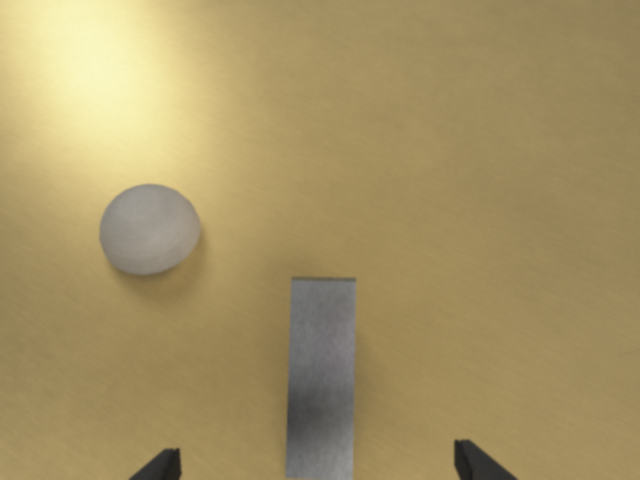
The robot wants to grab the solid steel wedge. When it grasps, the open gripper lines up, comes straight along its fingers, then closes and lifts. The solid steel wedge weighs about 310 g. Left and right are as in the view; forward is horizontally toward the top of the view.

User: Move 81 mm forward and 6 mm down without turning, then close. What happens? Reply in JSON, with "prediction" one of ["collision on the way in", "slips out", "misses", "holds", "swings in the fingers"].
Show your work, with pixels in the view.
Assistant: Open fingertips: (213, 253) and (421, 246)
Their height above the table: 50 mm
Way in: clear.
Between the pads: nothing. They close 11 mm to the side of it.
Answer: {"prediction": "misses"}
